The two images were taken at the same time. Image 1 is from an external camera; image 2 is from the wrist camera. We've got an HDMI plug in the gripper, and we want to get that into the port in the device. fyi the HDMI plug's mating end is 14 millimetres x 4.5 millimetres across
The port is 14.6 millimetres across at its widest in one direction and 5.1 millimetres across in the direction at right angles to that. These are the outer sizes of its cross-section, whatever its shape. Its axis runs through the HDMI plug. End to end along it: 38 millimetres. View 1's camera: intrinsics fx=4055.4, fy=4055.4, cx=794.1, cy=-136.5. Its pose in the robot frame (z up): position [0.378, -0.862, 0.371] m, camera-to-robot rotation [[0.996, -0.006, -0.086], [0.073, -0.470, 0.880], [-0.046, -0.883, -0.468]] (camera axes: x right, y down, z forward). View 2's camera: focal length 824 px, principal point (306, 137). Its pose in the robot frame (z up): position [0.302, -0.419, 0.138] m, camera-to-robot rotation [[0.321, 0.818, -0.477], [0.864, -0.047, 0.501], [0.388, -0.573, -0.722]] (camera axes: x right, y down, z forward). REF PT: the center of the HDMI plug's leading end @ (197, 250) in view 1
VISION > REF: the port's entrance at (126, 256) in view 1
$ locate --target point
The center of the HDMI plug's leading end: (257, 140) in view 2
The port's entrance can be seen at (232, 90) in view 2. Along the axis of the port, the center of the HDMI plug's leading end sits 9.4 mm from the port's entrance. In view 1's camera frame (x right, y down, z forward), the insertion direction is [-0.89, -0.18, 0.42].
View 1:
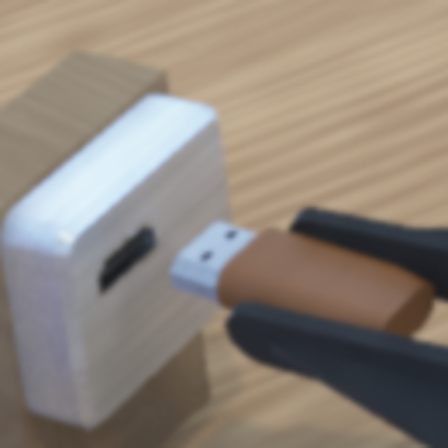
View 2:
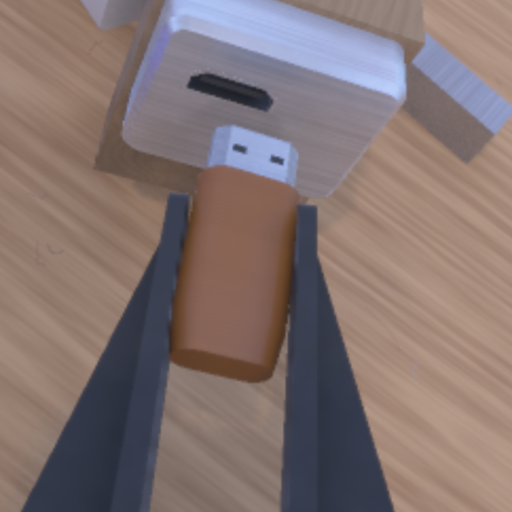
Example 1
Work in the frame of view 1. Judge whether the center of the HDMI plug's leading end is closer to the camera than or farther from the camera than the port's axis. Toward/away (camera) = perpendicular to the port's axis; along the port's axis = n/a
Farther

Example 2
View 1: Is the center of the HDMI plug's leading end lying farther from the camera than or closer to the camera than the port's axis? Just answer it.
Farther

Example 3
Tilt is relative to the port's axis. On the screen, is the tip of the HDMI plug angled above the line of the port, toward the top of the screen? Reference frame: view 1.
Yes

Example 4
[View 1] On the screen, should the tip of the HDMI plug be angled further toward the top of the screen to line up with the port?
No

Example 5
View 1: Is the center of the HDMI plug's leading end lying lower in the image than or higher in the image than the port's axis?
Higher

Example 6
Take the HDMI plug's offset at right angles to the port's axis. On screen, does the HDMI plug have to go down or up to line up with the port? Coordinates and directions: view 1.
Down

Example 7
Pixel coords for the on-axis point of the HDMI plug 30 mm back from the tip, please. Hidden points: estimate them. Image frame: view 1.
(363, 304)

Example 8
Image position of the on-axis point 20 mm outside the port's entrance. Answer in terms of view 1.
(237, 286)

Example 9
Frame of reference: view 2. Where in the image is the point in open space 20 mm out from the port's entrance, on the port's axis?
(219, 188)

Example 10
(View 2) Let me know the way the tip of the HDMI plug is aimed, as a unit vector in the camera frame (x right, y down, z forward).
[0.09, -0.78, 0.61]

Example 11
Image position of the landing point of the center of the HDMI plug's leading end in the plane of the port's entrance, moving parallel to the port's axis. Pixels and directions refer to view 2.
(261, 97)

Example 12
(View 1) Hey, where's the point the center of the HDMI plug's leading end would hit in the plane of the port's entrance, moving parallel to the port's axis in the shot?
(145, 236)

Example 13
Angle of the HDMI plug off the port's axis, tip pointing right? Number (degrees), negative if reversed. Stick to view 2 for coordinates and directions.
3

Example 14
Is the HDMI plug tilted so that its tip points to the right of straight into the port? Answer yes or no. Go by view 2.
yes
